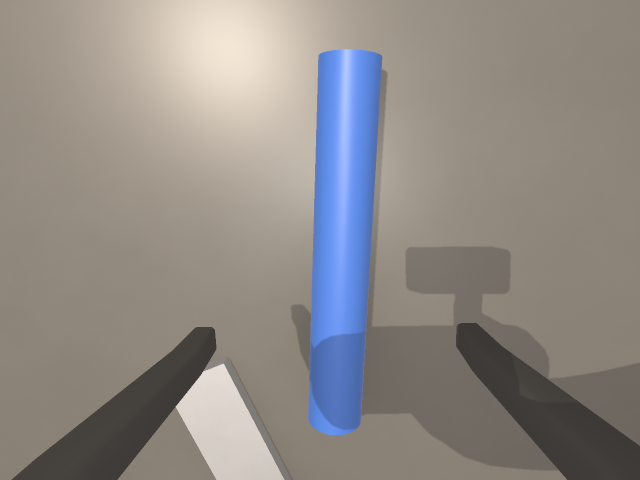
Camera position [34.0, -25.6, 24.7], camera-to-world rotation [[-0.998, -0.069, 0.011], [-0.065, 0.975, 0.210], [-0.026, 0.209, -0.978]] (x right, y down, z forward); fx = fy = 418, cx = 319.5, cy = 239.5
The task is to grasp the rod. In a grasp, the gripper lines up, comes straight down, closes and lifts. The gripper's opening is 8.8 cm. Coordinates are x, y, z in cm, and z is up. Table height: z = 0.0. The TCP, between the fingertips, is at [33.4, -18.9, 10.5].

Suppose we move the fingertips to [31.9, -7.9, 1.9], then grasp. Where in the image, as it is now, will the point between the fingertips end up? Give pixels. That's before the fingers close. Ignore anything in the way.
[344, 441]

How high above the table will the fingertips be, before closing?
1.9 cm

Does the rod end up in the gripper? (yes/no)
no

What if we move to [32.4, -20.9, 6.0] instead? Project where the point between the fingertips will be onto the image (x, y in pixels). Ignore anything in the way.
[358, 256]

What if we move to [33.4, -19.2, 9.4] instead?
[335, 319]

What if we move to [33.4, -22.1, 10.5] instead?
[341, 252]

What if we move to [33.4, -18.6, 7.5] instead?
[333, 313]
